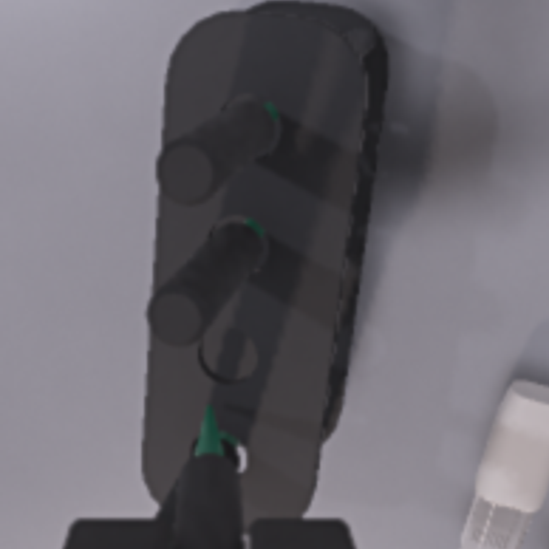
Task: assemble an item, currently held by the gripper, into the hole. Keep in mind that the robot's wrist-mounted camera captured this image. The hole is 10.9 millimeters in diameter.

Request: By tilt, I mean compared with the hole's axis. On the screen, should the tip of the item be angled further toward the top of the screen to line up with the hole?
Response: Yes
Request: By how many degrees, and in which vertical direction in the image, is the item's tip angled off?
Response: 6° down
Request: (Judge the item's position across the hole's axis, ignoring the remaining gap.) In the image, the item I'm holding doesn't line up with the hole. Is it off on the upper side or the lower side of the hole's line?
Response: lower
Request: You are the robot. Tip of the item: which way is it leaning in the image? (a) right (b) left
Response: b
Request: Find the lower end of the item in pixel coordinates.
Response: [209, 408]
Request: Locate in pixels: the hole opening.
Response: [227, 356]
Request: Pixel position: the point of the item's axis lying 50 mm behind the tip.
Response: [209, 502]
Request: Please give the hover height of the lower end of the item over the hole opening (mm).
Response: 4.5 mm
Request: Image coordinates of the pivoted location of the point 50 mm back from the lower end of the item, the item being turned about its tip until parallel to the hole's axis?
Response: [130, 533]
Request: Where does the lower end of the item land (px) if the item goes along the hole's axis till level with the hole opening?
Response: [214, 399]
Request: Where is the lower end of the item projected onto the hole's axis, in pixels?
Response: [222, 364]
